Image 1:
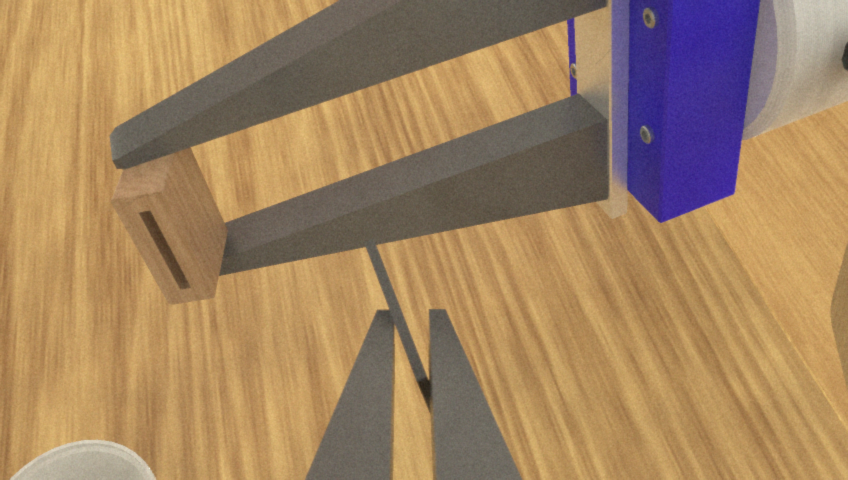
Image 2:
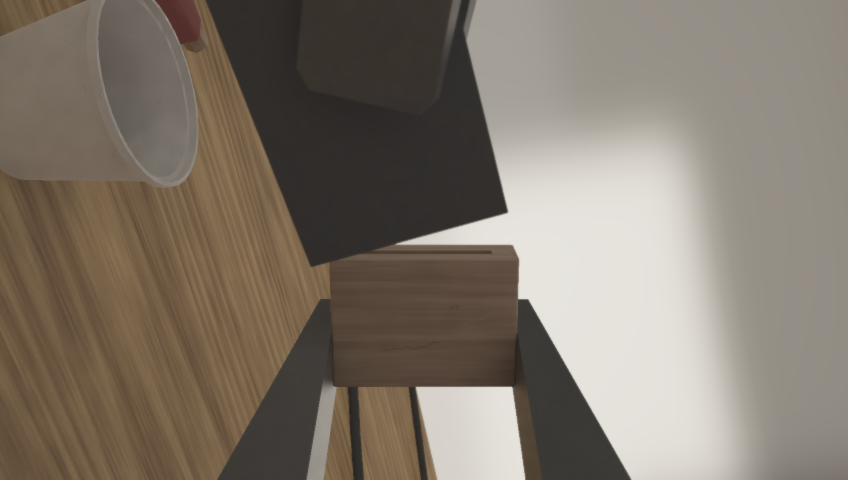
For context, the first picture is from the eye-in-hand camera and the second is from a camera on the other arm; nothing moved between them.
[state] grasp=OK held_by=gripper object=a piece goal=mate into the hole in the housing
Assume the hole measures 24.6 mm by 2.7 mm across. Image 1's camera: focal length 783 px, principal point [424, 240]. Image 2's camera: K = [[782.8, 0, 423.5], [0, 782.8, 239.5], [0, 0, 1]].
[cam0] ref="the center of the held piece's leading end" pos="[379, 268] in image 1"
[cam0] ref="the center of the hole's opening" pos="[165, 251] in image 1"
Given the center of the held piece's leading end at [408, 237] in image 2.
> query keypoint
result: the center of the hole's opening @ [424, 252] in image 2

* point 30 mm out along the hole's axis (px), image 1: [137, 354]
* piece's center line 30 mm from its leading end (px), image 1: [427, 393]
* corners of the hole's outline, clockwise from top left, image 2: [357, 250], [490, 250], [492, 254], [356, 254]
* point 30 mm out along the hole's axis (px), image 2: [424, 85]
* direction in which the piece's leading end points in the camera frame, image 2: [0.26, 0.85, 0.46]
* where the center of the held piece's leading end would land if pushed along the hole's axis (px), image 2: [409, 353]
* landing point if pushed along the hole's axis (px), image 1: [379, 223]
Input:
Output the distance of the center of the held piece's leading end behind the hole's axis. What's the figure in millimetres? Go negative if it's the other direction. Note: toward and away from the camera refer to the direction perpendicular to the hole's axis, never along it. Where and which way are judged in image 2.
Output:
-49.2
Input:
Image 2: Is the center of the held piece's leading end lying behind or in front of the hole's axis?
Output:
in front
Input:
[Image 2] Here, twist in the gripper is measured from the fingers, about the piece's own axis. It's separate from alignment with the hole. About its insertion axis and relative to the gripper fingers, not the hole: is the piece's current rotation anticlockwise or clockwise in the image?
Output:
anticlockwise
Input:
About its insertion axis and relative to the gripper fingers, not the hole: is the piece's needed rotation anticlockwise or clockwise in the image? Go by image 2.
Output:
clockwise
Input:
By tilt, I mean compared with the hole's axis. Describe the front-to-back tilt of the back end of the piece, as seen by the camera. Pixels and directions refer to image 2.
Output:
Leaning toward the camera
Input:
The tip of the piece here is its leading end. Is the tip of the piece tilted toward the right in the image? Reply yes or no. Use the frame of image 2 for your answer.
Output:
yes
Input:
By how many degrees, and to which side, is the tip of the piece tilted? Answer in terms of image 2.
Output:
15° to the right
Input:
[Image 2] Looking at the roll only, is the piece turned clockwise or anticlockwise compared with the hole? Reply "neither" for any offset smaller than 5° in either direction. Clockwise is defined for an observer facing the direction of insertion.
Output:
neither
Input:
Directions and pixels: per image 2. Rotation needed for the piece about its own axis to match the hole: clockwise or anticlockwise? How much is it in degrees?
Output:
clockwise, 2°
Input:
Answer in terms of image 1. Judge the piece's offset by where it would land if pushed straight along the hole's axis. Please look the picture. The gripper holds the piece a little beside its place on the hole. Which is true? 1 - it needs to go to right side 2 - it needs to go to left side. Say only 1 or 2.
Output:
2
